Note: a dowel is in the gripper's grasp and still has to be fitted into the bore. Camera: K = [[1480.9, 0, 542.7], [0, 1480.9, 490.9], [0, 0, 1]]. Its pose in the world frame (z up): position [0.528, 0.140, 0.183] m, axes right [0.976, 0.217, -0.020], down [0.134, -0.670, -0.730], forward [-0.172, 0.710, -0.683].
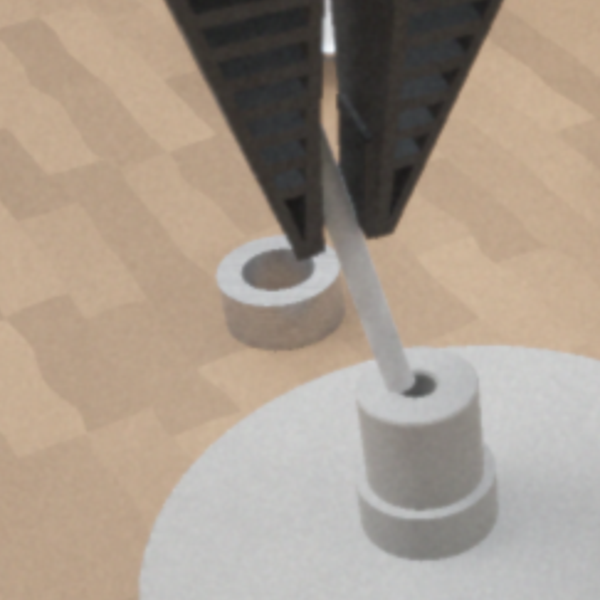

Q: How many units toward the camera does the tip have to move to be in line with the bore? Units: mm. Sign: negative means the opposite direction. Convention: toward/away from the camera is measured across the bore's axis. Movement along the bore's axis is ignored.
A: -0.9

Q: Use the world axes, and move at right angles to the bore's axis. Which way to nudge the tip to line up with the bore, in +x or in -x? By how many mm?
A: +x, 2.1 mm

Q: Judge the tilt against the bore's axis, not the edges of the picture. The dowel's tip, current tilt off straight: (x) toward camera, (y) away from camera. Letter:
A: x

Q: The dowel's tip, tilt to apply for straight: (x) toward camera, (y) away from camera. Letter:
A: y

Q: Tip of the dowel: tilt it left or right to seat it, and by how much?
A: Left by 12.0°

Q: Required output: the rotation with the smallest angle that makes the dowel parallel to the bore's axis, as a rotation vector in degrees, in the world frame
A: [3, 14, 0]

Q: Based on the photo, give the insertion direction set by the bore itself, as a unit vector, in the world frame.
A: [0.00, 0.00, -1.00]

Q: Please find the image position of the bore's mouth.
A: (416, 383)

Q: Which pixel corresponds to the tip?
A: (400, 385)

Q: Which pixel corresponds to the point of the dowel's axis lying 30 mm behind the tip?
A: (341, 222)

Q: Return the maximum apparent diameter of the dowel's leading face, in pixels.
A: 30 px

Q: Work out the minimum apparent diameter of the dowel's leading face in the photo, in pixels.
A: 15 px

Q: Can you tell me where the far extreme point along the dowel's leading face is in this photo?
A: (400, 377)

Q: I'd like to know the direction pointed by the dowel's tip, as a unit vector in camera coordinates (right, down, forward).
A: [0.24, 0.78, 0.58]

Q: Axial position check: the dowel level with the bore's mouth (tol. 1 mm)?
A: Yes

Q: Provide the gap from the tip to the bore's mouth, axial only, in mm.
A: 0.7 mm

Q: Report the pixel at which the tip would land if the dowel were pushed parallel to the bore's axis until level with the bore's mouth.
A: (401, 388)

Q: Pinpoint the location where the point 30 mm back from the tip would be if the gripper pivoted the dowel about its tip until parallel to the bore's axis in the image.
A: (383, 227)
